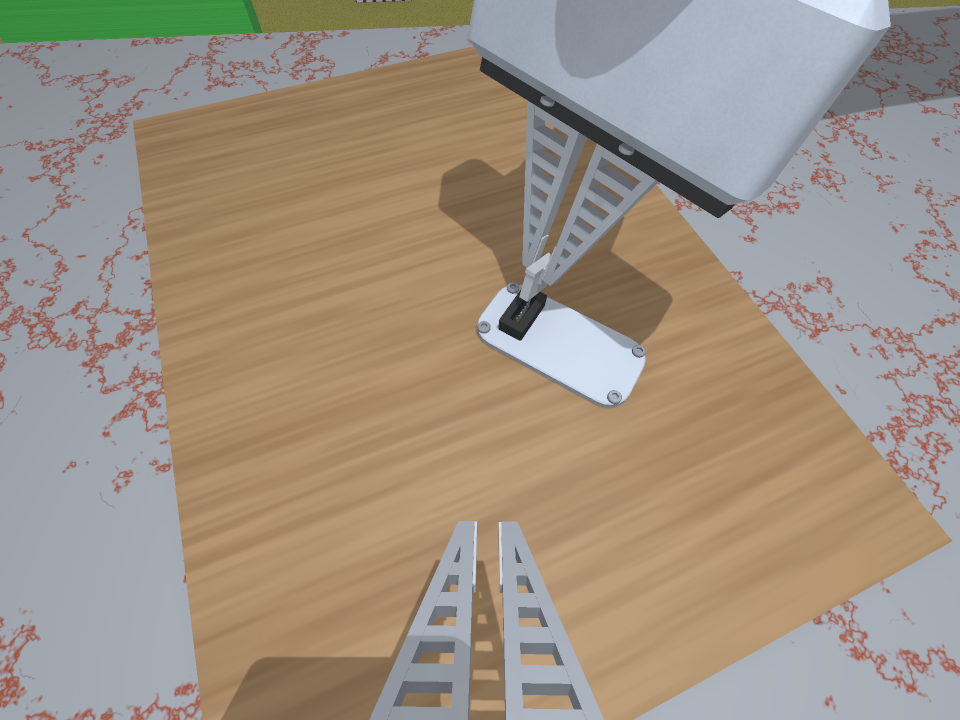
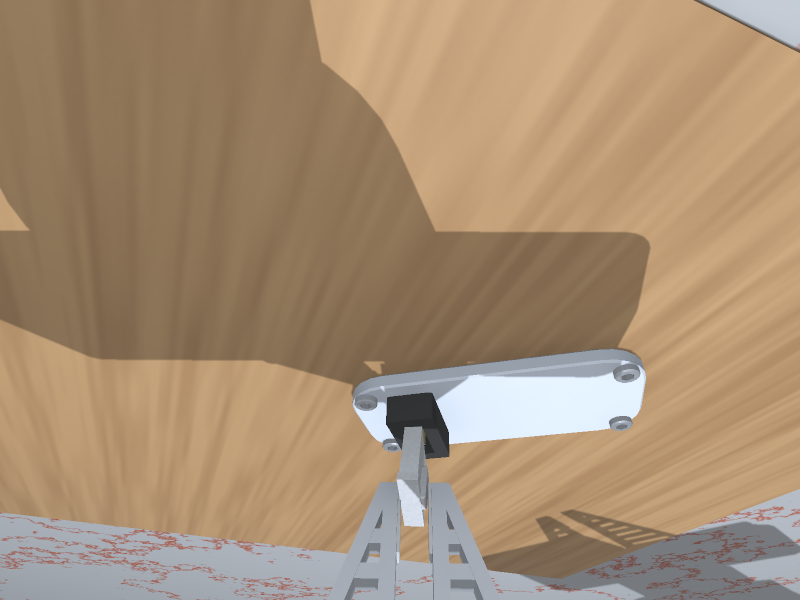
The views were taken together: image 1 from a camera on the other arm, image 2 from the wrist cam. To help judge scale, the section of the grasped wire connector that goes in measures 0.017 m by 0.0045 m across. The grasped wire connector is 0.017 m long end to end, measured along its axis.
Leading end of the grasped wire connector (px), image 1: (533, 292)
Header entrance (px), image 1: (523, 307)
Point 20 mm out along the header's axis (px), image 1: (528, 281)
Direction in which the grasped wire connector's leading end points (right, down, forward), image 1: [-0.15, 0.66, 0.73]
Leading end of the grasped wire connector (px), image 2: (416, 448)
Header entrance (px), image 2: (419, 440)
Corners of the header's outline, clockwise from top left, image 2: (402, 427), (421, 425), (435, 452), (417, 454)
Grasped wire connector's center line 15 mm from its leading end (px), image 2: (411, 497)
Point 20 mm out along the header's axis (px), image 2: (419, 513)
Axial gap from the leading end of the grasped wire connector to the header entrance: 5 mm
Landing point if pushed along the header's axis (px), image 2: (416, 429)
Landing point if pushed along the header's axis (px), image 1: (531, 298)
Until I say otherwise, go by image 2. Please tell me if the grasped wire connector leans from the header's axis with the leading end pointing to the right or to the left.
Right
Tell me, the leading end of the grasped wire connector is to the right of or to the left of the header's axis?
Left
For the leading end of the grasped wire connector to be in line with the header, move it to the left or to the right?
Right
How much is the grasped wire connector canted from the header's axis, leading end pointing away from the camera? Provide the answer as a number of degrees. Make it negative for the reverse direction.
15
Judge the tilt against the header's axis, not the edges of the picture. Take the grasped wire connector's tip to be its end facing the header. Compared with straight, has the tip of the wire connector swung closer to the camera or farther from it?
farther
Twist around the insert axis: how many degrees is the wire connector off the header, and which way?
8°, clockwise
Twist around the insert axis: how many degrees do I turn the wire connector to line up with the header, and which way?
8°, counterclockwise
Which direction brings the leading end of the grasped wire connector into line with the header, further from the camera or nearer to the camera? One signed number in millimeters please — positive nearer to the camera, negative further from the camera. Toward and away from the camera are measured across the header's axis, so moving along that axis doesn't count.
-7
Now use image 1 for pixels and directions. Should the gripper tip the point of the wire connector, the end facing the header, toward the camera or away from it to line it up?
Away from it
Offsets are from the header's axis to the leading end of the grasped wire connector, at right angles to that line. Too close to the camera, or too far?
Too far.
